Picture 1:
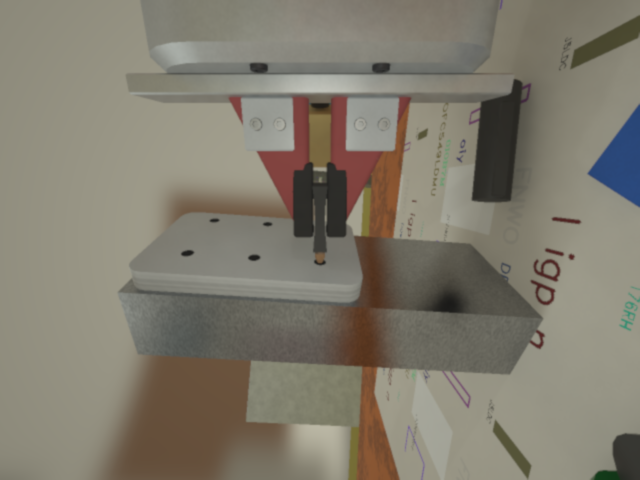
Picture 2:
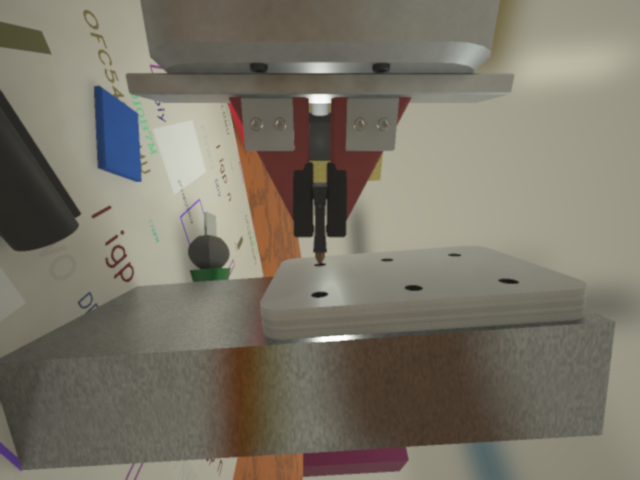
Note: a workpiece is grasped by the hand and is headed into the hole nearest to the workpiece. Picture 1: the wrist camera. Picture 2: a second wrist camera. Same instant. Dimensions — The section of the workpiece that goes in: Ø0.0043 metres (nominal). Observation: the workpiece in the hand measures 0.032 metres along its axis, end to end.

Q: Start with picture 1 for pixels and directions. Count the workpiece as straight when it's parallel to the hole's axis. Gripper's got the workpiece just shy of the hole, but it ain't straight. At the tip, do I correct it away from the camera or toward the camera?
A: Away
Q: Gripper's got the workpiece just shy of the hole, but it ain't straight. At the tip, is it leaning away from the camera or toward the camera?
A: Toward
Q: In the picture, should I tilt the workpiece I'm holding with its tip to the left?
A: Yes
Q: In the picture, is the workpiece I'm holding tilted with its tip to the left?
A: No
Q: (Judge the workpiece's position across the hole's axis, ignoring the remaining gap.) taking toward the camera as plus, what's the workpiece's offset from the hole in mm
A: +1 mm
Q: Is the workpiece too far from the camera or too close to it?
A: Too close to the camera, by 1 mm.
